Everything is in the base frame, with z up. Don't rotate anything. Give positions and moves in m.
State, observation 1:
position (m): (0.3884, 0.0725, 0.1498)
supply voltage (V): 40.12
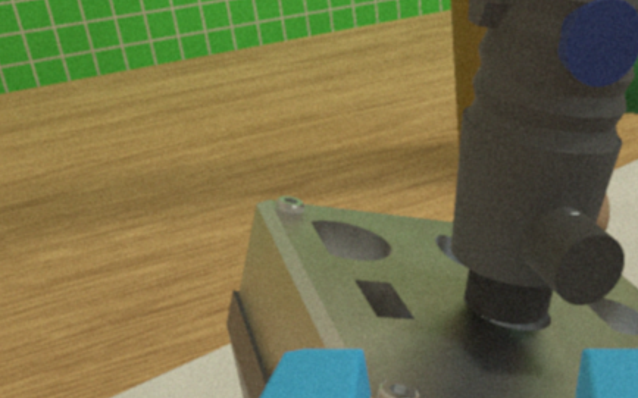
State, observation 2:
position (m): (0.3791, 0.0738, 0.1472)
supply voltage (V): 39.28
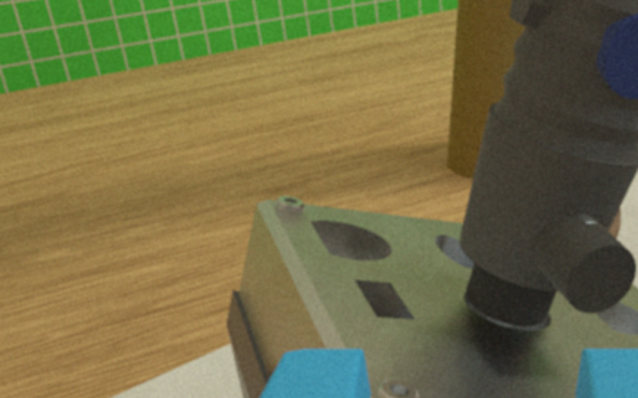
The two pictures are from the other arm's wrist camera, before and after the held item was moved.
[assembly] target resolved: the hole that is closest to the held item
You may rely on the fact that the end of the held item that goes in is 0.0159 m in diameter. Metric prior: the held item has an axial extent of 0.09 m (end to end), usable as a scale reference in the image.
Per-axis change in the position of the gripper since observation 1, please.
(-0.0093, 0.0013, -0.0026)

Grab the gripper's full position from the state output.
(0.3791, 0.0738, 0.1472)
